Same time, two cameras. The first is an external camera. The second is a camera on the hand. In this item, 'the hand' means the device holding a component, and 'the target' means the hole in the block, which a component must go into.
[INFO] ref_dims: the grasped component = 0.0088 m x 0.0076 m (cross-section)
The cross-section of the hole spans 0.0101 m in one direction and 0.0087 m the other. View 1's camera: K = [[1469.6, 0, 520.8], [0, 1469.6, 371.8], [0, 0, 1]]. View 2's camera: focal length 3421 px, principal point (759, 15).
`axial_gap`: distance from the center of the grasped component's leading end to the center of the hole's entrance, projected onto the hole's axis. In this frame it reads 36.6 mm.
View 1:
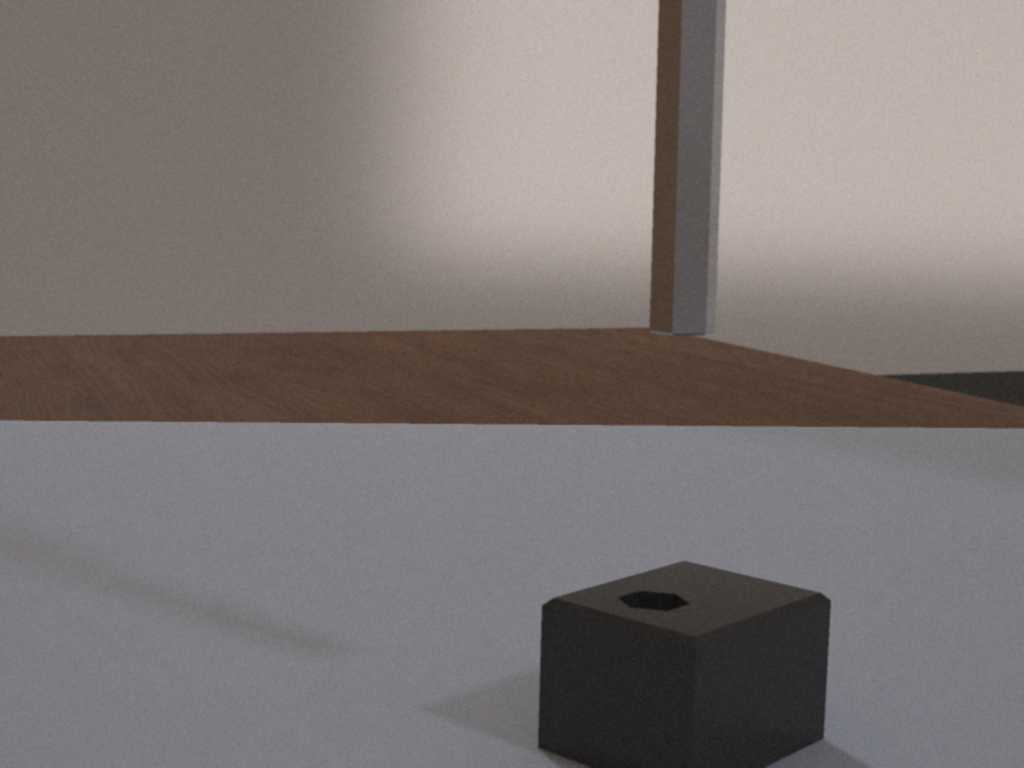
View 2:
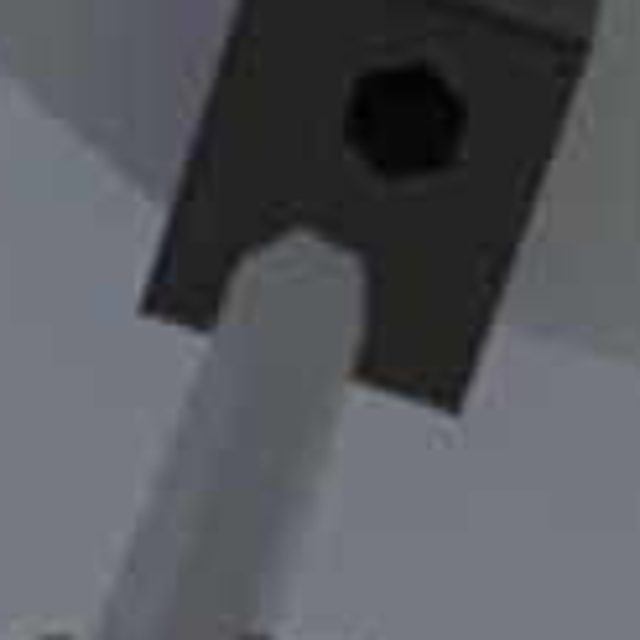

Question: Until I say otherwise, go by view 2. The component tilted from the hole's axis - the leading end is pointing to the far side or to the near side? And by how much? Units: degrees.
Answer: 0 degrees
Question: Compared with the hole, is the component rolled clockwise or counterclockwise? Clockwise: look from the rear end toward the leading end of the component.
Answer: counterclockwise
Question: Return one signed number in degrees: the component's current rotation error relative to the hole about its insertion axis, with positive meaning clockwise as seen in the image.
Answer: -20
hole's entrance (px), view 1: (653, 600)
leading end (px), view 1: (682, 332)
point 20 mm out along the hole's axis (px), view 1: (659, 455)
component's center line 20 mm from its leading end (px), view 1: (687, 178)
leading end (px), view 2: (303, 291)
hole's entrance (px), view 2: (405, 121)
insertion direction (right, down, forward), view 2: [0.00, -0.29, 0.96]
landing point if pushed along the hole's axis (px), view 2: (367, 111)
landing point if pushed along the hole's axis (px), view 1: (671, 604)
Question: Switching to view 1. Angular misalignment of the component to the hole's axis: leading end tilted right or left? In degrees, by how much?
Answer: 0 degrees
